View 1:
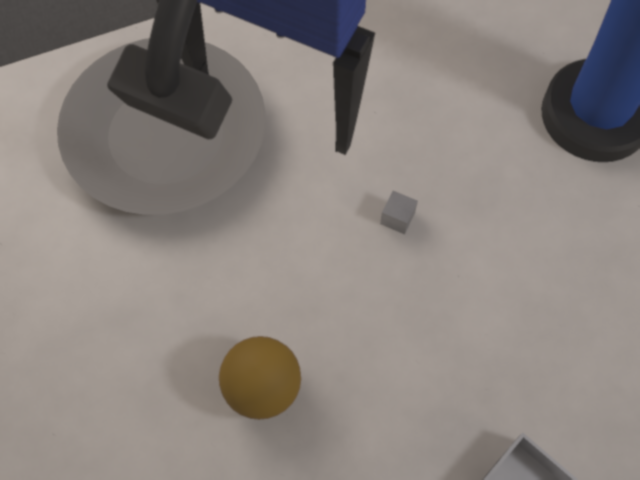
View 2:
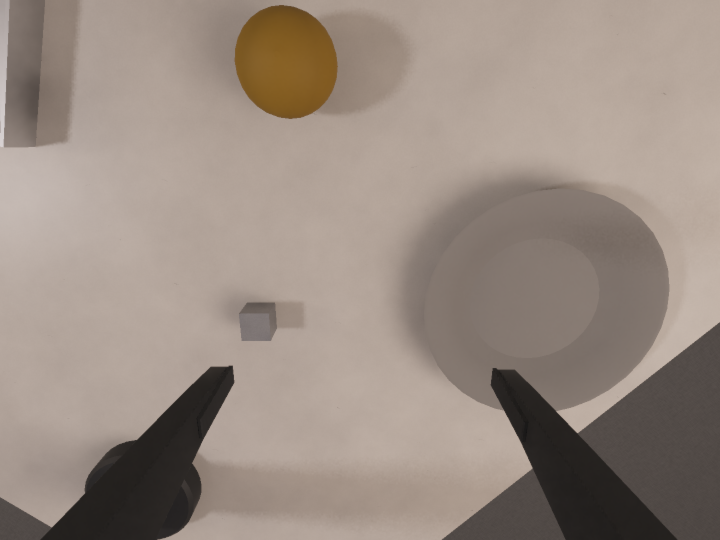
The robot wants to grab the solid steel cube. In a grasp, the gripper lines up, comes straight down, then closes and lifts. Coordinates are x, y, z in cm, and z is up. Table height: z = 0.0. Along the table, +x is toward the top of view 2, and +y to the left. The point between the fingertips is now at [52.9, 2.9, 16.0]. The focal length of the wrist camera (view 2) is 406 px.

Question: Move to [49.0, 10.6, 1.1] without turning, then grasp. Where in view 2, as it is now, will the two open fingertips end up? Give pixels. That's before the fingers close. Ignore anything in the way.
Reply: [195, 308] and [316, 309]

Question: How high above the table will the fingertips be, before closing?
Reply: 1.1 cm

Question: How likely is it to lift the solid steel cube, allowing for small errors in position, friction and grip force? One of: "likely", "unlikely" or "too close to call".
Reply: likely

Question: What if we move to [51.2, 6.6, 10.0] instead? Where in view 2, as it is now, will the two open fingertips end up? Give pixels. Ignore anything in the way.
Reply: [200, 337] and [376, 339]

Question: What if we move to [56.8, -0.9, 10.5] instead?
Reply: [350, 226] and [549, 228]

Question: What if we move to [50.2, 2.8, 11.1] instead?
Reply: [274, 367] and [458, 369]

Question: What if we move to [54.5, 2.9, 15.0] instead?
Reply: [238, 316] and [487, 318]

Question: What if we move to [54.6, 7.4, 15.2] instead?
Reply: [107, 315] and [358, 317]

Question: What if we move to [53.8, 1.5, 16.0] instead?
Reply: [273, 348] and [536, 351]

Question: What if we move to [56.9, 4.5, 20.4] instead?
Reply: [76, 316] and [496, 320]

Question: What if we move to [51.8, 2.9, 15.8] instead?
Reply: [238, 396] and [486, 398]
